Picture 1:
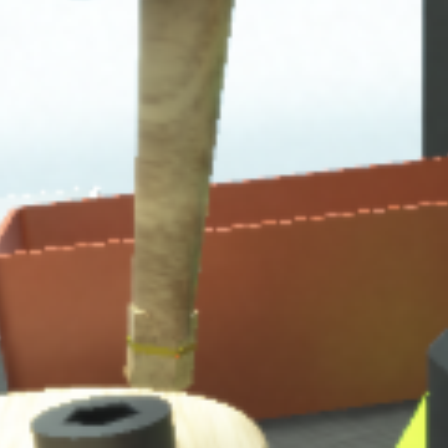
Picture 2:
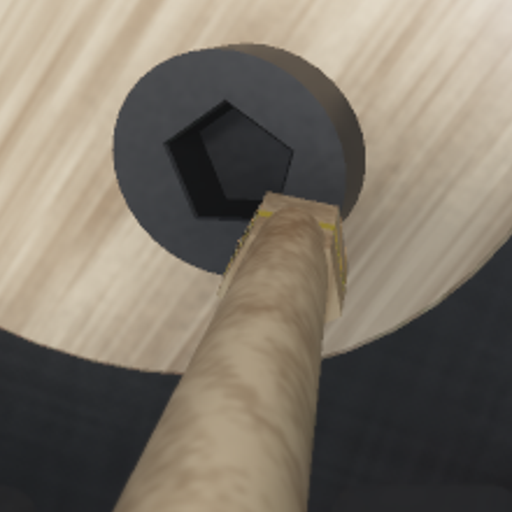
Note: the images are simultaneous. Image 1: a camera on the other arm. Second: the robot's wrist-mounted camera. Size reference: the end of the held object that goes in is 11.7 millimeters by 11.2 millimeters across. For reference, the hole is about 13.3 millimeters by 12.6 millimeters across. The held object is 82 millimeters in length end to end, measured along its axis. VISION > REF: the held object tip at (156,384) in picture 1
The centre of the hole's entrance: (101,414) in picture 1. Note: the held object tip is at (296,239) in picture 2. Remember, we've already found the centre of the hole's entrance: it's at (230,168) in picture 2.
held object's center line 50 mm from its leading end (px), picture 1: (181,48)
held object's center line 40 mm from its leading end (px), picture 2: (235,455)
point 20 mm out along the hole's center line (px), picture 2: (152,209)
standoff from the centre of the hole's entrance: 4.1 mm
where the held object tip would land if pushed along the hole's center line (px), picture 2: (306,230)
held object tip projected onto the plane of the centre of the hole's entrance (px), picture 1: (159,407)
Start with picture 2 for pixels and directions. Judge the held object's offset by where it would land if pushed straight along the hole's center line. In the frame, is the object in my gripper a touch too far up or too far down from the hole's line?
down
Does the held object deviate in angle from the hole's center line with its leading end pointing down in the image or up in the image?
up
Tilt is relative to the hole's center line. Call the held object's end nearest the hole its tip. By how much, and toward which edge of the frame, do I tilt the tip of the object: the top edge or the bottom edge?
8° toward the bottom edge
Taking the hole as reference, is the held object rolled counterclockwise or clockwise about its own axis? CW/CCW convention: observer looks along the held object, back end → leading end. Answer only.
counterclockwise
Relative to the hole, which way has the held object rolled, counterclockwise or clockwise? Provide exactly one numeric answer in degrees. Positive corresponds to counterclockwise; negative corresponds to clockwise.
23
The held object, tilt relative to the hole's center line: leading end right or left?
left
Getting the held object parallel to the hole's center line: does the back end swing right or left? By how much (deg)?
left, 9 deg
